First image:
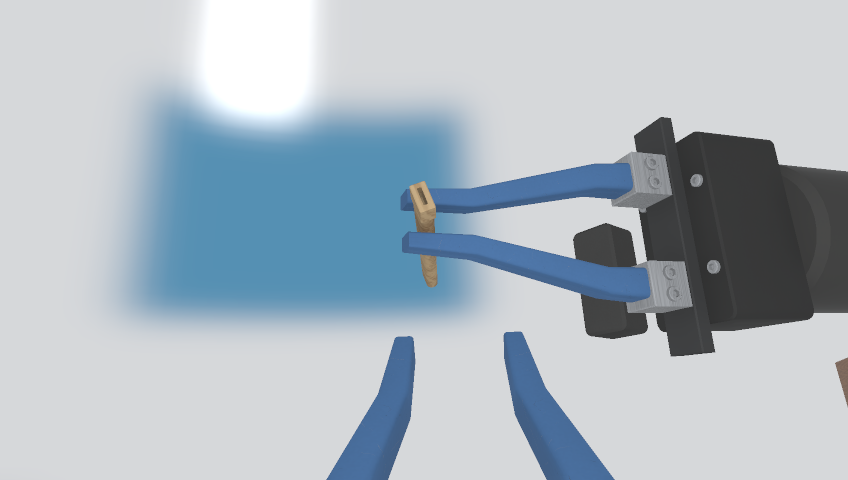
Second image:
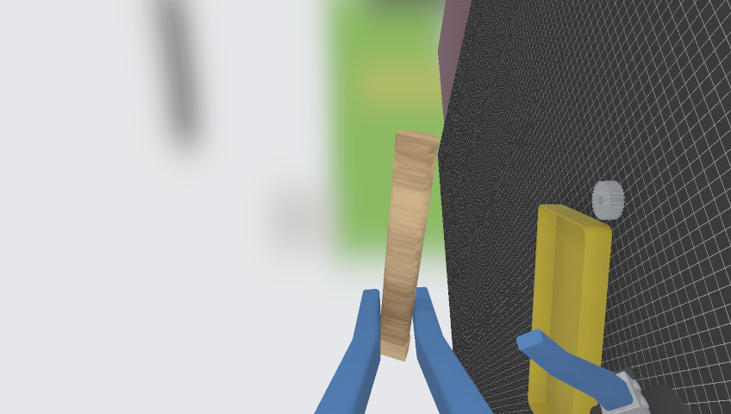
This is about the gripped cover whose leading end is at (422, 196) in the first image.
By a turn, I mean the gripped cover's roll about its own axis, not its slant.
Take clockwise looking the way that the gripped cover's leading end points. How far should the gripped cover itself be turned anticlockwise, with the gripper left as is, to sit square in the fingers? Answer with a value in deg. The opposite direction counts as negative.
+18
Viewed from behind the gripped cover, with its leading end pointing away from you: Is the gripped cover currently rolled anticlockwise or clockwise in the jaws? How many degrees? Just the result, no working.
Clockwise, 18°
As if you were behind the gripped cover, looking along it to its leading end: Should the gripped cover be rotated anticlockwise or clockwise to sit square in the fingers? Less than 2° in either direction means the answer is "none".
Anticlockwise
